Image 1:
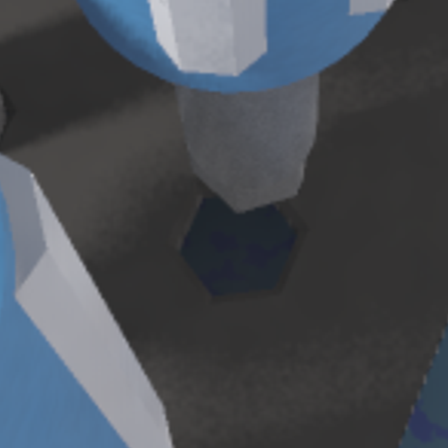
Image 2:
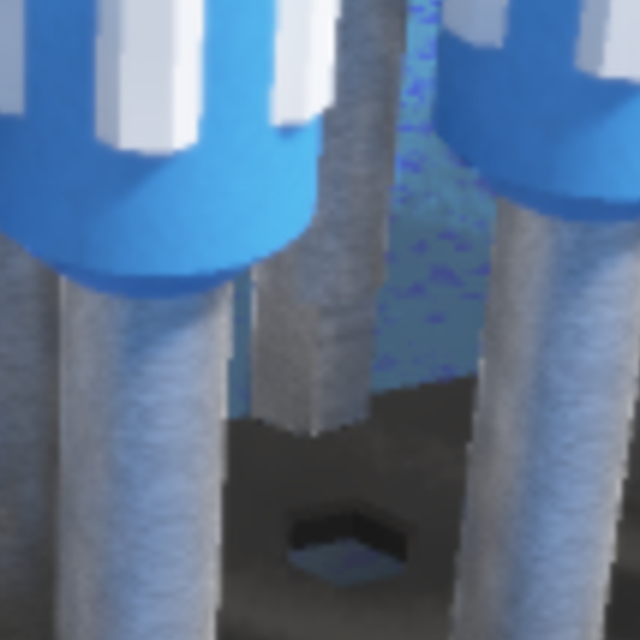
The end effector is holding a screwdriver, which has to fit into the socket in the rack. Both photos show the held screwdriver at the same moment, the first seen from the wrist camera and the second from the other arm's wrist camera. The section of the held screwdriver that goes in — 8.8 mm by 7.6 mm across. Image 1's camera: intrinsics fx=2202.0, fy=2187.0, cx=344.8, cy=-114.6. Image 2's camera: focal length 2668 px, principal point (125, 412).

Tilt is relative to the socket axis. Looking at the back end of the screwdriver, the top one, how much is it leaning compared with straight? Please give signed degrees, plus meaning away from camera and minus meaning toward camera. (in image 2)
+3°
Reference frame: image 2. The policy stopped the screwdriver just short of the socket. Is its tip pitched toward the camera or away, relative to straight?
Its tip is pitched toward the camera.
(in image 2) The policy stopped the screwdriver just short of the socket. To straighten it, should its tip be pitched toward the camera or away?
Its tip should be pitched away from the camera.
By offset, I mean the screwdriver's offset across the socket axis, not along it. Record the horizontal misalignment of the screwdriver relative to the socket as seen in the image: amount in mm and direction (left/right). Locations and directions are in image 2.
3.5 mm left
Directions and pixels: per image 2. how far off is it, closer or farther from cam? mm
closer, 1.6 mm
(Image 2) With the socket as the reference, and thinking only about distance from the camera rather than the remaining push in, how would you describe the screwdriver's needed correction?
Further from the camera
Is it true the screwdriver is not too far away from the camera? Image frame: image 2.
Yes
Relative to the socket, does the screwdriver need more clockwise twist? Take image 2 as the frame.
Yes.
